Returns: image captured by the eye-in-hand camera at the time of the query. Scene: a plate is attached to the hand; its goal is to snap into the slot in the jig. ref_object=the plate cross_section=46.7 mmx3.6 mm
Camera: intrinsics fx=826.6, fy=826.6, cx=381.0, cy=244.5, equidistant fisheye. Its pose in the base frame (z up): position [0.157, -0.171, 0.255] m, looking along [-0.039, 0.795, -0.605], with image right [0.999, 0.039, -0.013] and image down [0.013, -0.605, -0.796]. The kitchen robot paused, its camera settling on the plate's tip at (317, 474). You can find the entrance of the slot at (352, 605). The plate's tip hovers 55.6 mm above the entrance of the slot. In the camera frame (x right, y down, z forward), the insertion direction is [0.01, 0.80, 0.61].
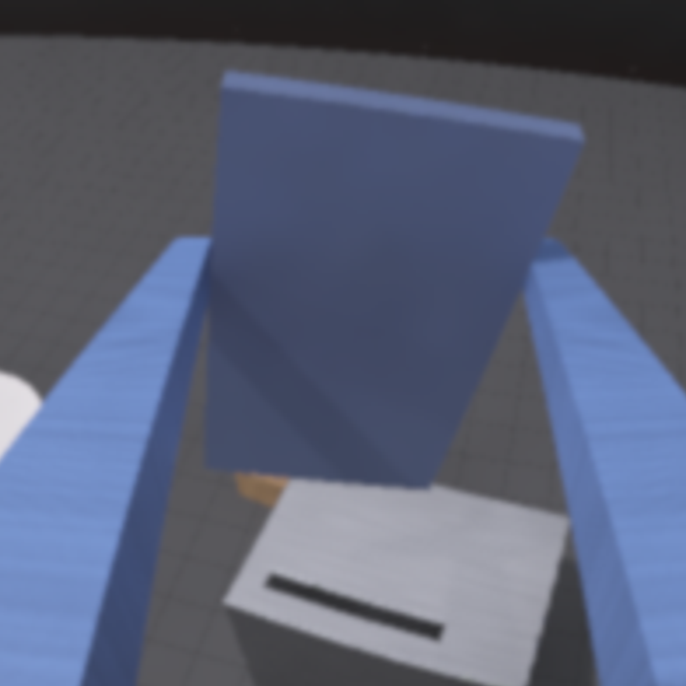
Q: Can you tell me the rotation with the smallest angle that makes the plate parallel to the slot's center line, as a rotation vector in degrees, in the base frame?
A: [-6, -11, 0]
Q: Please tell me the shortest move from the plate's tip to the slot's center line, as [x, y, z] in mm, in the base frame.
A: [4.9, -1.4, 0.0]
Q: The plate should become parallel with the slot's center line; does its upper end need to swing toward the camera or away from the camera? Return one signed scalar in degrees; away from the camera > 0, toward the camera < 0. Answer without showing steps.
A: 8
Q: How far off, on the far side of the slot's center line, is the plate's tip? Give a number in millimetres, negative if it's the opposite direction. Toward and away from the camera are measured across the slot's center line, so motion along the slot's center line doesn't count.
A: 2.2
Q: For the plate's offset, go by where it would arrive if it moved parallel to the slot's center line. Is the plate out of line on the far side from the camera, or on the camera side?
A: On the far side from the camera, 2.2 mm.
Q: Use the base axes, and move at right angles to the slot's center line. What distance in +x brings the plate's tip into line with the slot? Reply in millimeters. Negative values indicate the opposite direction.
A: 4.9
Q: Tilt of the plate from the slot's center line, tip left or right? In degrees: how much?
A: 10° left
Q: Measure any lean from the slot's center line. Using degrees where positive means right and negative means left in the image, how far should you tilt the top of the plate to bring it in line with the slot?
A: -10°
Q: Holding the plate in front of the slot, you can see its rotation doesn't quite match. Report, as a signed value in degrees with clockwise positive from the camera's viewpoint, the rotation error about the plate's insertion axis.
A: -20 degrees
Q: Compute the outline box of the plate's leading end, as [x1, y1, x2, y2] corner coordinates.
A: [204, 454, 428, 491]
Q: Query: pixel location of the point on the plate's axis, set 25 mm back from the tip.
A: (334, 407)
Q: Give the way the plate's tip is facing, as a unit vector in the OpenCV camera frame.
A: [-0.18, 0.71, 0.69]
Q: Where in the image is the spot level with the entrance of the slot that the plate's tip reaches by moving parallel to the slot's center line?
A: (333, 600)
